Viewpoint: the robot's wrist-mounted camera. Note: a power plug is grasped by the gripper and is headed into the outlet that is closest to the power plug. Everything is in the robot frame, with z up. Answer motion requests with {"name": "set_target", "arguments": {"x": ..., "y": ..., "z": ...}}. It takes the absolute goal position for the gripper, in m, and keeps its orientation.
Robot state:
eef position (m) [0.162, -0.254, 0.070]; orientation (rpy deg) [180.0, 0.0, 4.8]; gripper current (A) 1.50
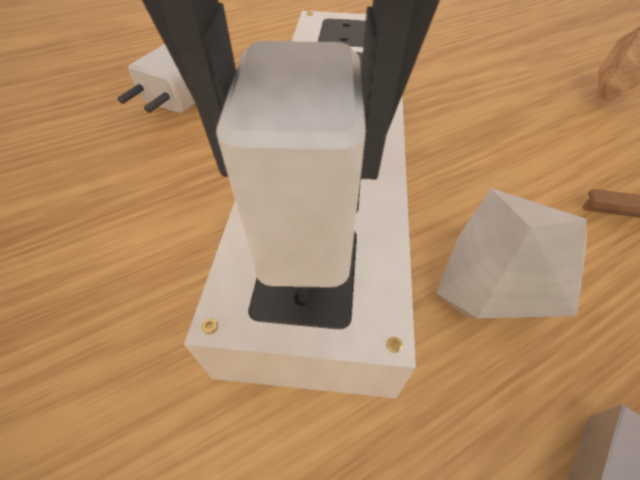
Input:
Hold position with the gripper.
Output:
{"name": "set_target", "arguments": {"x": 0.162, "y": -0.254, "z": 0.070}}
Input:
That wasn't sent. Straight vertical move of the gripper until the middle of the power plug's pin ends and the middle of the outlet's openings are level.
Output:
{"name": "set_target", "arguments": {"x": 0.162, "y": -0.254, "z": 0.070}}
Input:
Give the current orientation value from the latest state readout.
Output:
[180.0, 0.0, 4.8]
